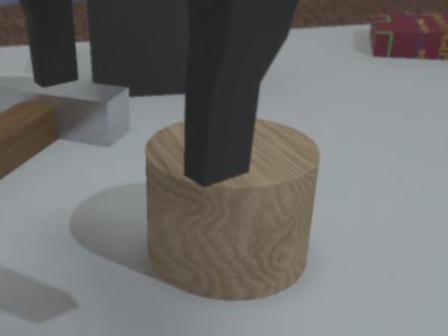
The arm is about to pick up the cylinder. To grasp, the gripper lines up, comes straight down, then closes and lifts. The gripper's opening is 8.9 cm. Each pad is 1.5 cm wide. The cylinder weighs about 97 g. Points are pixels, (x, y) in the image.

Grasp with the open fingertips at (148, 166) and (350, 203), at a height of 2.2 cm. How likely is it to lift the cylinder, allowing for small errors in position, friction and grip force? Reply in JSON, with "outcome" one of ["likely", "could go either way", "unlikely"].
{"outcome": "could go either way"}
